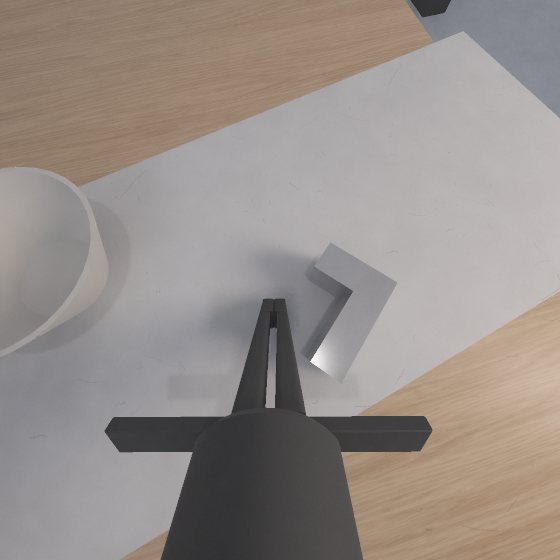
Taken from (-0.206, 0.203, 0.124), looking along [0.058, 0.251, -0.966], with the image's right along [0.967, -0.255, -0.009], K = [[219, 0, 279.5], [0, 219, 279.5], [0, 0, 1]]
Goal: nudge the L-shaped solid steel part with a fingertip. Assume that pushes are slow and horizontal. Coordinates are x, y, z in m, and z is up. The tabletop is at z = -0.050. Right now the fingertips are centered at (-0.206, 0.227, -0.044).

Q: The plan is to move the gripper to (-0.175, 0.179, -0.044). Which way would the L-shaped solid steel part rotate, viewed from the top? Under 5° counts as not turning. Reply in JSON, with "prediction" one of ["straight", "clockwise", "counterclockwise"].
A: {"prediction": "counterclockwise"}

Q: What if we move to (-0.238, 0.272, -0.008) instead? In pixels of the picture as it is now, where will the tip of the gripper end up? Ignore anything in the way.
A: (206, 245)

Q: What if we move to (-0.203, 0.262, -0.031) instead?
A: (265, 258)
